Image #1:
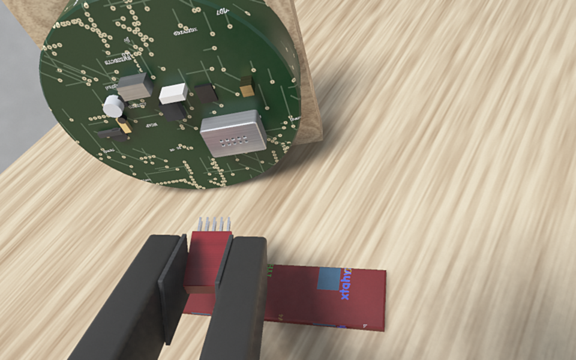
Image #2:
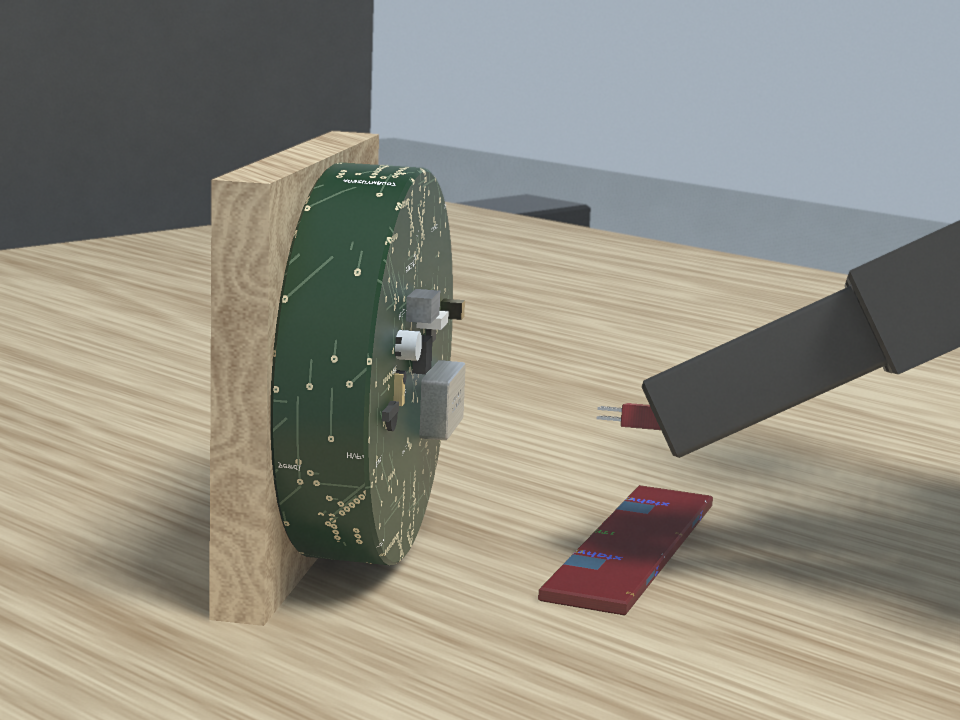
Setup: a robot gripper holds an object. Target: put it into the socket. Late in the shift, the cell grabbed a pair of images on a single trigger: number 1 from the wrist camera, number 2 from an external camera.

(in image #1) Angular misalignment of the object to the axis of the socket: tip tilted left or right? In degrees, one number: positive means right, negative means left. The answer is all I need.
0
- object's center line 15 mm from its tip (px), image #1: x=210, y=256
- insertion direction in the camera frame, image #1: [0.00, -0.77, 0.63]
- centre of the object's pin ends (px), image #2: x=598, y=412
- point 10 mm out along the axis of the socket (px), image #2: x=492, y=403
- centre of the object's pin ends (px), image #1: x=215, y=219

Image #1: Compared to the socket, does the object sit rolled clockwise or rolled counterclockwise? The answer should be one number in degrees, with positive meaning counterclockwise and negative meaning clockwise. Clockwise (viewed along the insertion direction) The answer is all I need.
-13

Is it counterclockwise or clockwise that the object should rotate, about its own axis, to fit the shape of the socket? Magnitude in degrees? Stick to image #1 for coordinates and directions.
13° counterclockwise
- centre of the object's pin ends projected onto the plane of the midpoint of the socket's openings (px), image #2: x=454, y=400
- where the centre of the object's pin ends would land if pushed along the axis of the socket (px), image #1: x=225, y=140
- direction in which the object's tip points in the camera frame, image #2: [-0.98, -0.08, 0.16]
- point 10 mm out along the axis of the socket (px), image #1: x=231, y=158
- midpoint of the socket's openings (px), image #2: x=456, y=400
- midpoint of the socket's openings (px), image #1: x=233, y=141
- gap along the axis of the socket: 39.8 mm

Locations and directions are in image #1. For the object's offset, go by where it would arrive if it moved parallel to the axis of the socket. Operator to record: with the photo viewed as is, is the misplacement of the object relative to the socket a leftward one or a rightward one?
Leftward

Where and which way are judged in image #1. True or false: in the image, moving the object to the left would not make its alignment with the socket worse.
False
